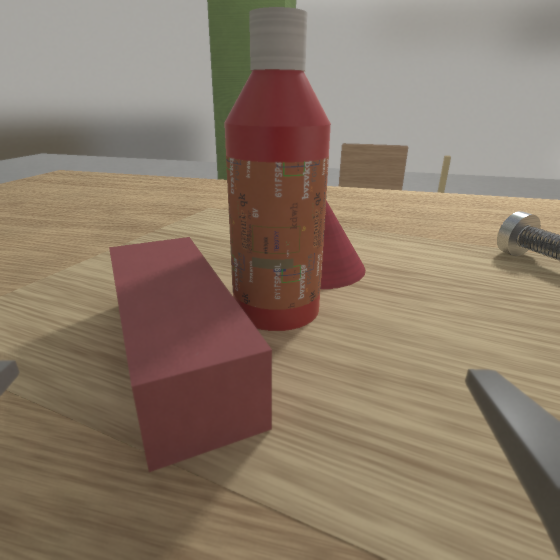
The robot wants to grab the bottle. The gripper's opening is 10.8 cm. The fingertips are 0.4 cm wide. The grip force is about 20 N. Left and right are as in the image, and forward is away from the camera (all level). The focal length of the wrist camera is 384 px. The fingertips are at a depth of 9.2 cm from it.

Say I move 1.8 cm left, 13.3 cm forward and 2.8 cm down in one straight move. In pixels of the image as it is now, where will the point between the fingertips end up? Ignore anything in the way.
(232, 260)

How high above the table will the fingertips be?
4.0 cm

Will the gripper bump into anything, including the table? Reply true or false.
true
